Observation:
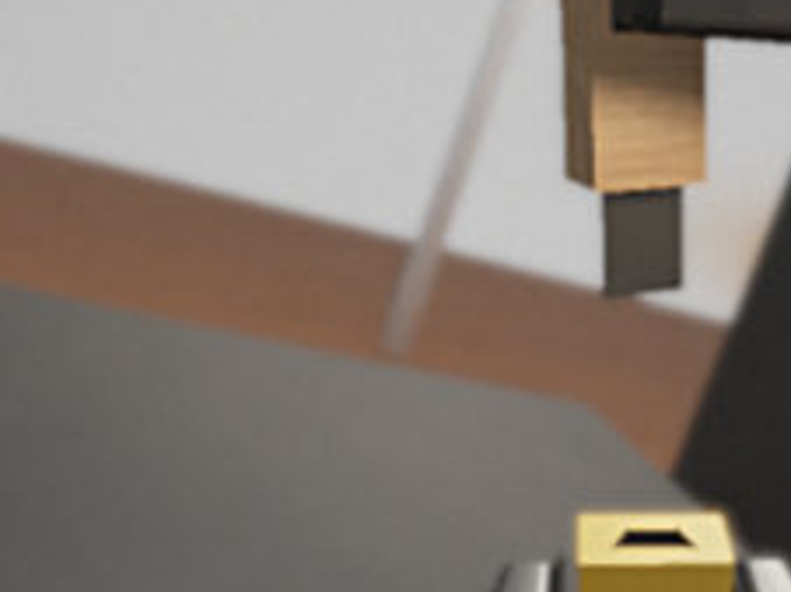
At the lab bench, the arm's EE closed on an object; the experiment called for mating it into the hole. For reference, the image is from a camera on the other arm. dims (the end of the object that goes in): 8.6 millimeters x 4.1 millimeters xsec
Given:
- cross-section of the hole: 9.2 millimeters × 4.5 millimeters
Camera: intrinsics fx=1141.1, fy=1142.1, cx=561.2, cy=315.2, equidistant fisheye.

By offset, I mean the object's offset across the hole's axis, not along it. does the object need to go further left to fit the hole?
no

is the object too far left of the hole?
yes
